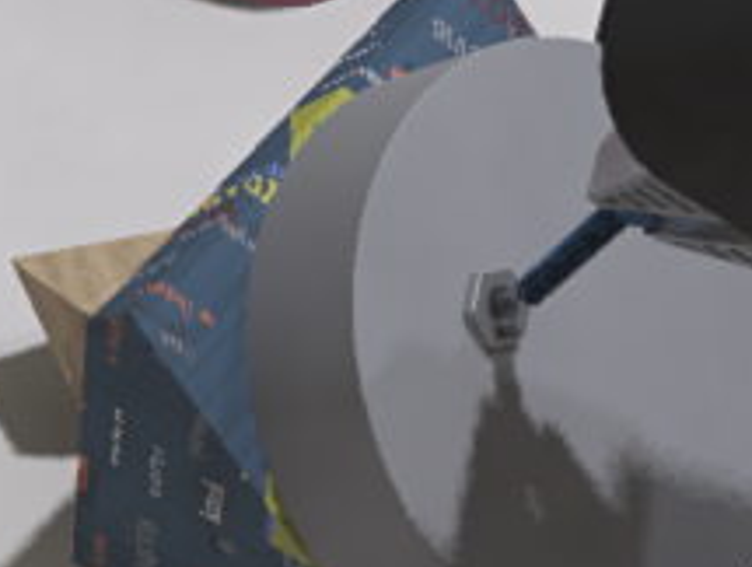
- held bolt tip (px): (527,292)
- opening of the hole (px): (503,305)
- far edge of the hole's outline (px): (518,302)
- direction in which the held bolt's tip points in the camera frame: [-0.46, 0.41, 0.78]
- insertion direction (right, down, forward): [-0.62, 0.10, 0.78]
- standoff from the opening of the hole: 7.6 mm
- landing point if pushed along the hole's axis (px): (499,299)
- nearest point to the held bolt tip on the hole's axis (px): (532,298)
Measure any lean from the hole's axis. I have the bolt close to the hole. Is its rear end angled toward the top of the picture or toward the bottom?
Top
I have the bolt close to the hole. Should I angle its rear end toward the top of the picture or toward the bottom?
Bottom
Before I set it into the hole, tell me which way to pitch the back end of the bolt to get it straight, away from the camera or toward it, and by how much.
Away from the camera by 3°
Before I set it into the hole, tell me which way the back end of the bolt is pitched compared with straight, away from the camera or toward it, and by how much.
Toward the camera by 3°
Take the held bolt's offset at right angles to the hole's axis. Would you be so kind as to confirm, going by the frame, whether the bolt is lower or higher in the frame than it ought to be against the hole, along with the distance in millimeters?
Higher, 1.2 mm
